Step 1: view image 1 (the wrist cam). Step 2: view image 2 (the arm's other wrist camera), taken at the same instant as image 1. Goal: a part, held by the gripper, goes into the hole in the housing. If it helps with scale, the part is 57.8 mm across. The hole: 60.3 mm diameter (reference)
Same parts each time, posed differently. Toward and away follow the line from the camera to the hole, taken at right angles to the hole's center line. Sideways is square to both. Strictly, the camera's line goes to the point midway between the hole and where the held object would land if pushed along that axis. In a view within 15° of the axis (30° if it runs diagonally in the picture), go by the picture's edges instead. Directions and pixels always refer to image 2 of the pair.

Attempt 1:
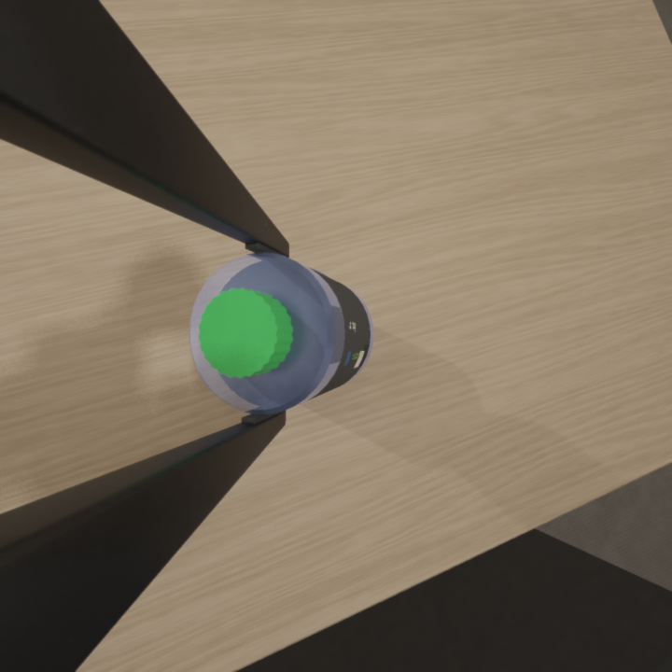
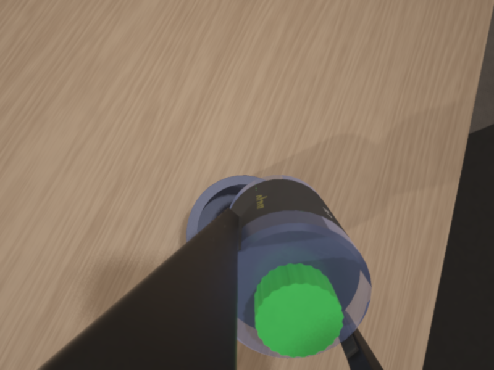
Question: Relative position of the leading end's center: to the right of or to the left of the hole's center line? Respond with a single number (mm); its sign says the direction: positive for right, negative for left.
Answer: +14.8
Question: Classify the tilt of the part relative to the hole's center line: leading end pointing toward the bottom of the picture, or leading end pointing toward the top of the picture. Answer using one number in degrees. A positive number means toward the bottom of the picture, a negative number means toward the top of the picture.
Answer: -27.8
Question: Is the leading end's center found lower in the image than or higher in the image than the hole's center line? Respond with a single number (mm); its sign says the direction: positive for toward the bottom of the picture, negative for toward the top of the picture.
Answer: -4.4
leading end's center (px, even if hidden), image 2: (276, 221)
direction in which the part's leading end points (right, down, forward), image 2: [0.00, -0.26, 0.96]

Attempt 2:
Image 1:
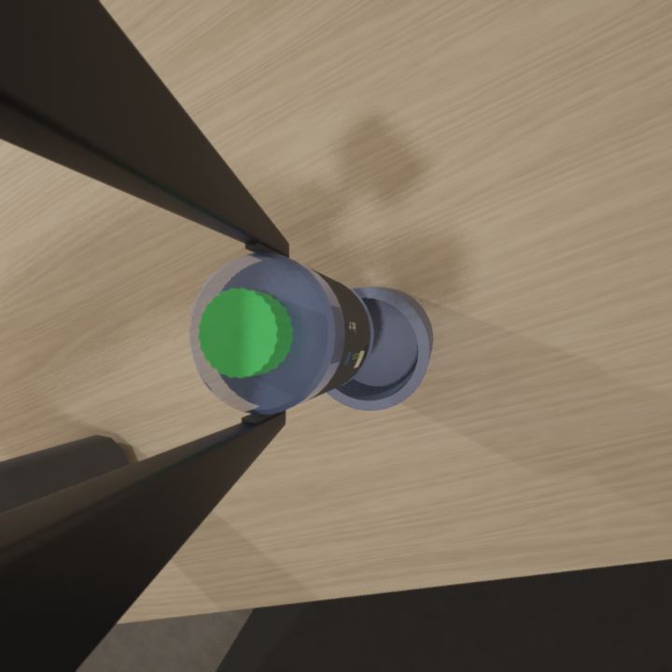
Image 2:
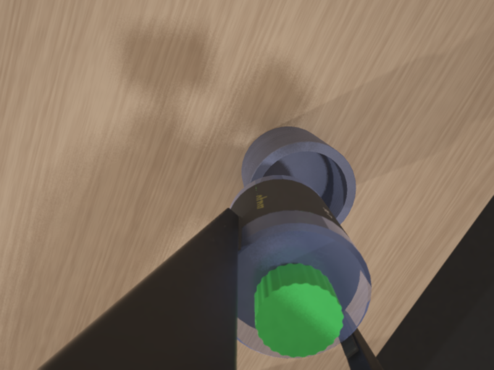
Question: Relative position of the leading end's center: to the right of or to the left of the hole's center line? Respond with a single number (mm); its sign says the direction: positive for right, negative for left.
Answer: -21.5
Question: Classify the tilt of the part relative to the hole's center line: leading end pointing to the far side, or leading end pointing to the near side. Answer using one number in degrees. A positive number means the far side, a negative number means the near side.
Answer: +6.5
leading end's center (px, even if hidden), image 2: (276, 221)
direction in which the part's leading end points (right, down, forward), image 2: [0.00, -0.26, 0.96]

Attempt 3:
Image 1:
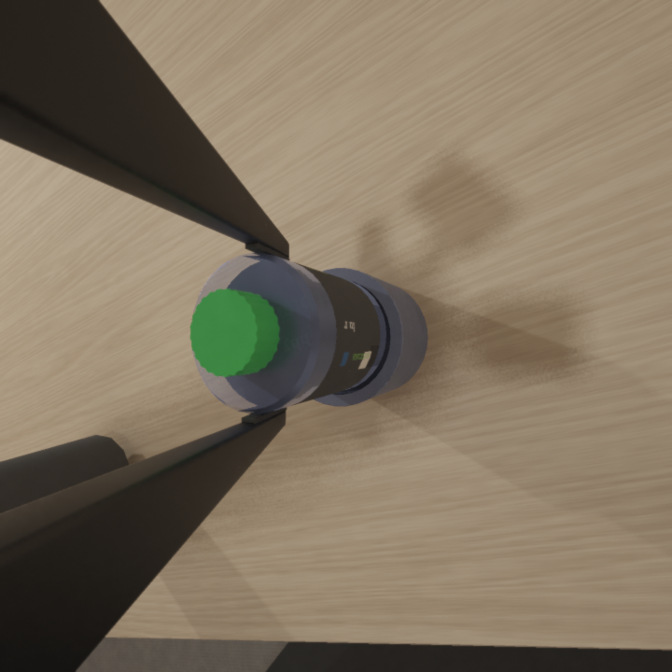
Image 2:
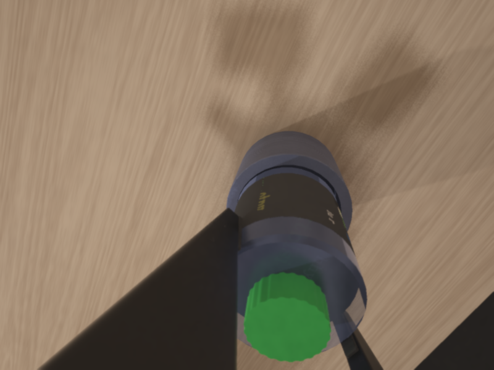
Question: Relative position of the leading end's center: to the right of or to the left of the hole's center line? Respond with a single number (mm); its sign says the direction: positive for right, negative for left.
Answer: -0.7
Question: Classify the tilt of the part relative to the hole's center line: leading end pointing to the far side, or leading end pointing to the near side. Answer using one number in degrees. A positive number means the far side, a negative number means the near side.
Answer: 0.0
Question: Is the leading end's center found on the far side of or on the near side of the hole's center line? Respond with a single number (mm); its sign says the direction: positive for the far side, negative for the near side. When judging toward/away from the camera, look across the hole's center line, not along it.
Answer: -0.8
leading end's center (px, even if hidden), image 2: (286, 213)
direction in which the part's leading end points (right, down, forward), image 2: [0.11, -0.38, 0.92]

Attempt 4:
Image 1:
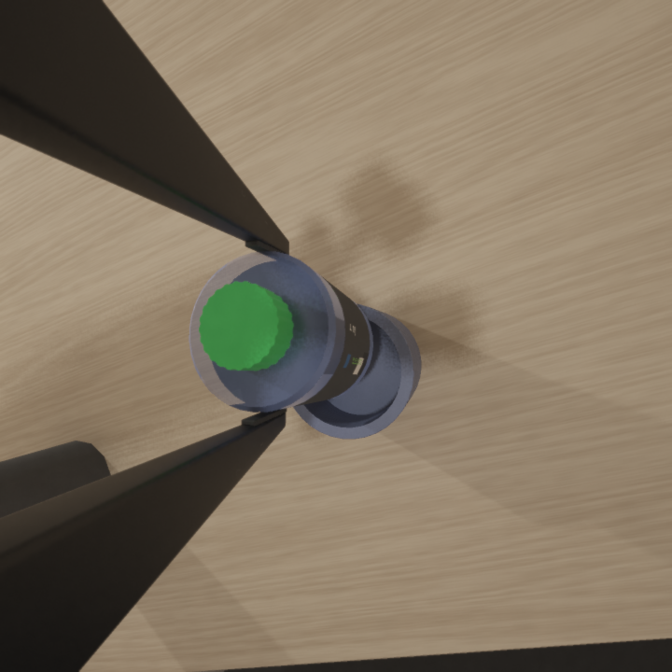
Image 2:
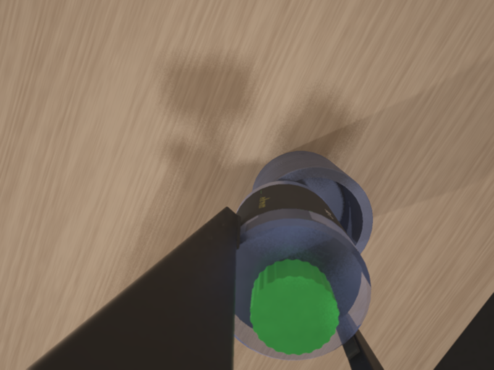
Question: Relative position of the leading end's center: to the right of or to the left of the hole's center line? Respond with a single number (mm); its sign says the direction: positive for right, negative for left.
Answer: -16.9
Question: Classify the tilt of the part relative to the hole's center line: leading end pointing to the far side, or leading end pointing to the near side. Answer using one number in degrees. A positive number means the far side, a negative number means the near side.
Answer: +5.1
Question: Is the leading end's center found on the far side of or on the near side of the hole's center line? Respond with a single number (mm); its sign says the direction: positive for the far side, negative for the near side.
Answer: -7.2
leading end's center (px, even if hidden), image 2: (283, 228)
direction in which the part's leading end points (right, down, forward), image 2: [0.06, -0.20, 0.98]

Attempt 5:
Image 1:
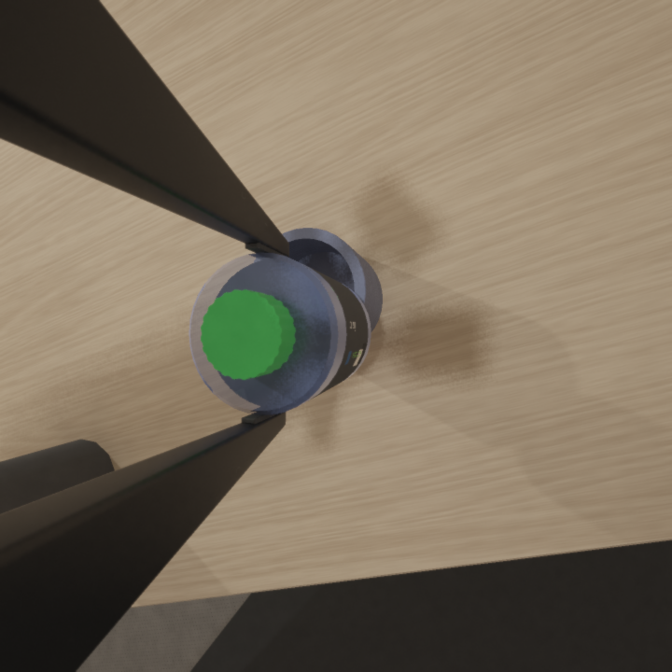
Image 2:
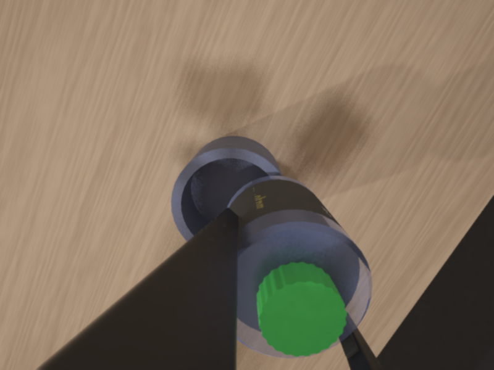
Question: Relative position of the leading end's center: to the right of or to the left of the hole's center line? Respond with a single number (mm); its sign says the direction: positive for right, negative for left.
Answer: +25.2
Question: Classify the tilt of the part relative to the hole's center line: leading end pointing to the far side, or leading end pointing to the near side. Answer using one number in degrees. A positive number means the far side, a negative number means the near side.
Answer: +0.7
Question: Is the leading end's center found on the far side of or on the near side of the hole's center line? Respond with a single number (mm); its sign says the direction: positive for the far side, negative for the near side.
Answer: +7.2
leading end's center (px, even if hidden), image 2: (273, 222)
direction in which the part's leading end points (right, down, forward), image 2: [-0.04, -0.25, 0.97]
